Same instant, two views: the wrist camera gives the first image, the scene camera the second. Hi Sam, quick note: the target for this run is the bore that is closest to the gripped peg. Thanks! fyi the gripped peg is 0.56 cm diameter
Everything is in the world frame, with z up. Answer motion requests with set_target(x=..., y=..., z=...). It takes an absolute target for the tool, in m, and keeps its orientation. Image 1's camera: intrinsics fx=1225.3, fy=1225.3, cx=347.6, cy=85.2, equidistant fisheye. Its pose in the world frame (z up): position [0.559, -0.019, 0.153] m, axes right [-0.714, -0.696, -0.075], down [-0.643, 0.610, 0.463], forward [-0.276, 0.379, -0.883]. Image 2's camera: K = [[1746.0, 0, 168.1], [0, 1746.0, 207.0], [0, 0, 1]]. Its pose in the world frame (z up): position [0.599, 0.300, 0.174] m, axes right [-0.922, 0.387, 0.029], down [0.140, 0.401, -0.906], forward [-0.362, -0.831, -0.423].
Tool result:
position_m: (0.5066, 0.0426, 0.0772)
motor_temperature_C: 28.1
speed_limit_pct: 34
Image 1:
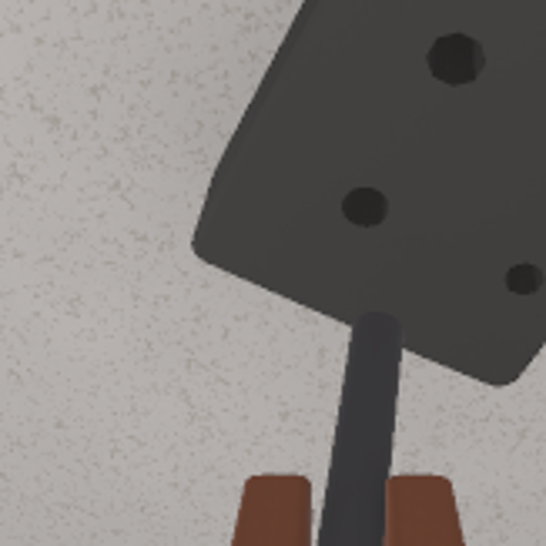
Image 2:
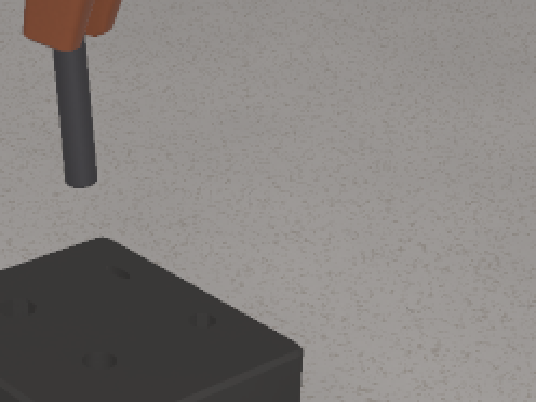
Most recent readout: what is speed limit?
34%
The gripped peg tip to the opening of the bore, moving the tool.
set_target(x=0.5052, y=0.0487, z=0.0451)
